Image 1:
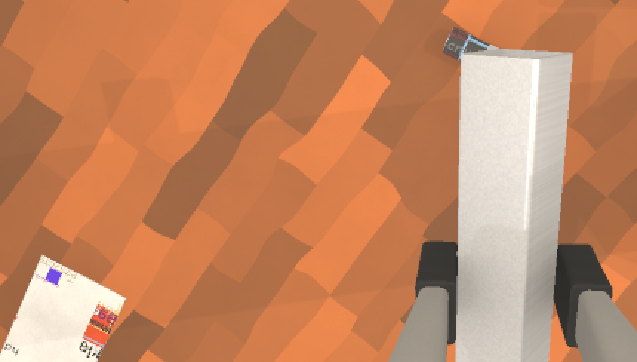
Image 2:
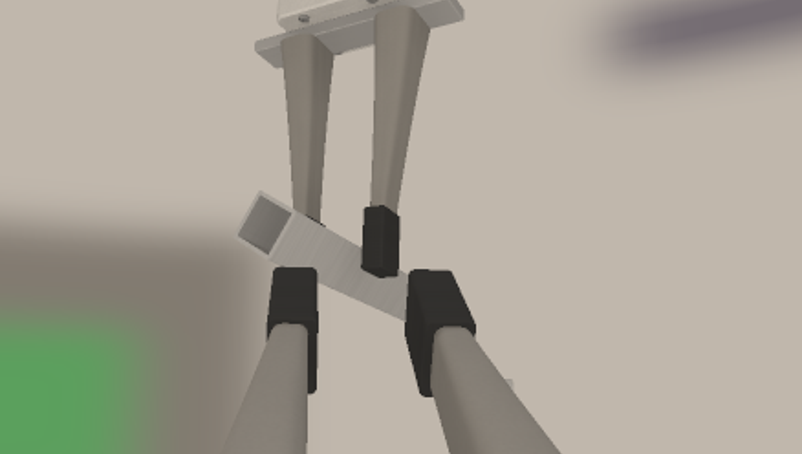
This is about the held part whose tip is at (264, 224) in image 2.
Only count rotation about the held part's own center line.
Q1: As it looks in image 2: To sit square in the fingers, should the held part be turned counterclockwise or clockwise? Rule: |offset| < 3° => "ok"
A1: counterclockwise

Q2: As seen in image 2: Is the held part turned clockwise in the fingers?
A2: yes

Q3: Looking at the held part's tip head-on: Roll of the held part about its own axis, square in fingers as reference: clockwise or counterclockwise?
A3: clockwise

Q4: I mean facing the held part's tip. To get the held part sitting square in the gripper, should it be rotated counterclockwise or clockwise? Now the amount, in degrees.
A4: counterclockwise, 31°
